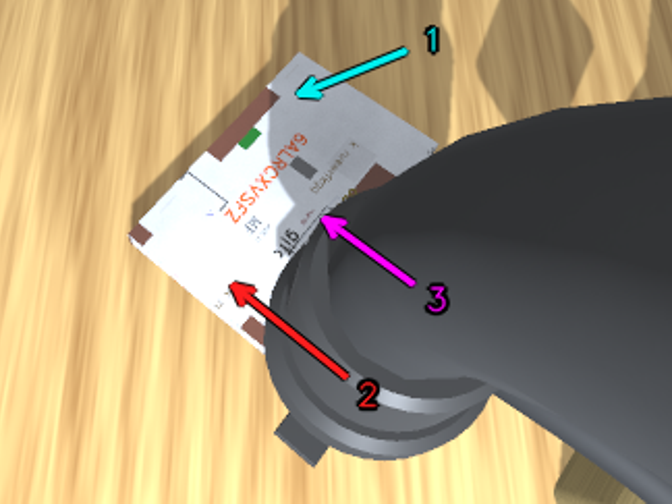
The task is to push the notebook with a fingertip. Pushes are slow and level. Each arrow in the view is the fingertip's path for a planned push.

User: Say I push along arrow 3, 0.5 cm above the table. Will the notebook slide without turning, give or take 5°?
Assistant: Yes
